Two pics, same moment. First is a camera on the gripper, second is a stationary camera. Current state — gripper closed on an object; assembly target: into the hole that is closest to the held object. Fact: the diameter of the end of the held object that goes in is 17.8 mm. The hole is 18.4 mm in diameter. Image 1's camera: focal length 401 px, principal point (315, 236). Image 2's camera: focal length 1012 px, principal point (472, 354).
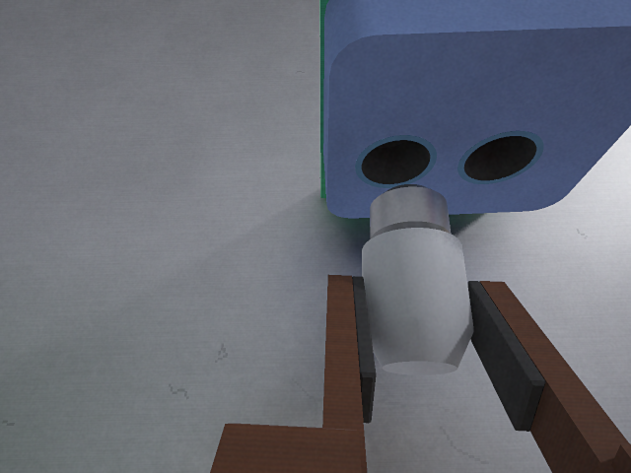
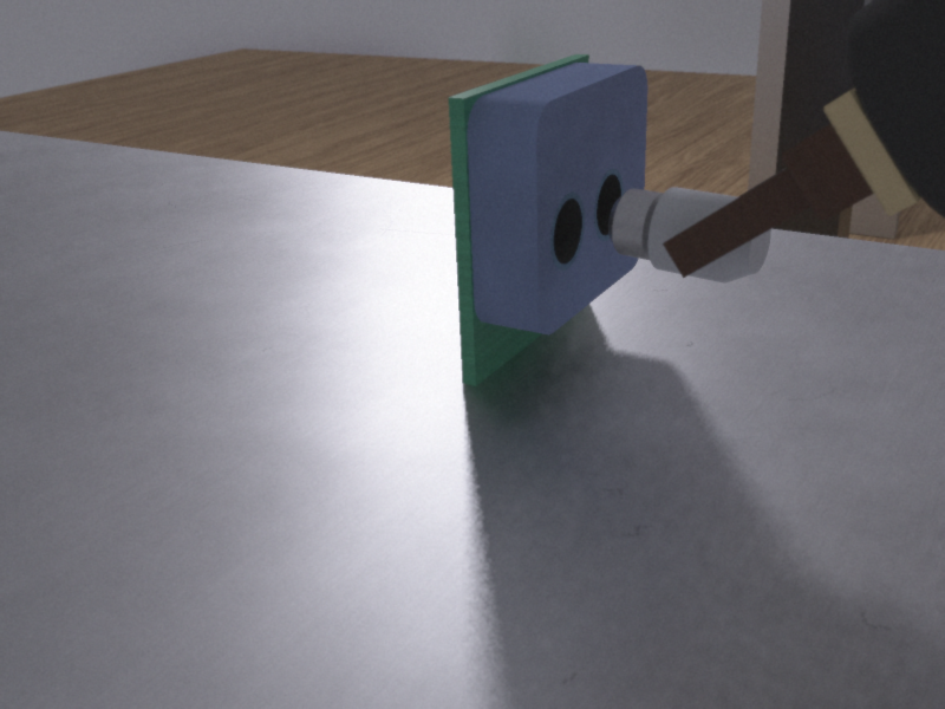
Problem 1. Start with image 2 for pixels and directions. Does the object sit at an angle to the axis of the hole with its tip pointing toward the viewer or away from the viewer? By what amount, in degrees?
away, 4°
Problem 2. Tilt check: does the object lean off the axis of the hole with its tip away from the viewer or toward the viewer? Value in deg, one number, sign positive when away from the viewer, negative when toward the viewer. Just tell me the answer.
4
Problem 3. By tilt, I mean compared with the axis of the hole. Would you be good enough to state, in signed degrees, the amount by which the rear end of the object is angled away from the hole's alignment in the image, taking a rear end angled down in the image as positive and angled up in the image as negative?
+3°
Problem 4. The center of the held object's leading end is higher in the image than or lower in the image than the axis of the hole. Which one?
higher
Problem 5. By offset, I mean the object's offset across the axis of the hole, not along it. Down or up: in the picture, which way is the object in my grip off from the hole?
up
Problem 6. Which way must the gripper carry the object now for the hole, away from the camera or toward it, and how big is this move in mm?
Away from the camera, 2 mm.
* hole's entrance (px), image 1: (395, 163)
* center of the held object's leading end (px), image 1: (406, 199)
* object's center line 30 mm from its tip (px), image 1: (415, 322)
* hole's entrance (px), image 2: (568, 231)
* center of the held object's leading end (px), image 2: (619, 220)
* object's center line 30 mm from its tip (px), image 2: (725, 239)
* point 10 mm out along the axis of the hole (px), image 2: (601, 236)
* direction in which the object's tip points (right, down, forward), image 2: [-0.81, -0.23, 0.54]
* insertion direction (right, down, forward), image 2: [-0.86, -0.18, 0.48]
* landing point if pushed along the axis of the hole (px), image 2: (567, 213)
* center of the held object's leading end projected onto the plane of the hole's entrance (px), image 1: (398, 150)
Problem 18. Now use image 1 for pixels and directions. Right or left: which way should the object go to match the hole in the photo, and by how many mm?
Left, 1 mm
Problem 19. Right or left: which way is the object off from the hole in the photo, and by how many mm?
Right, 1 mm
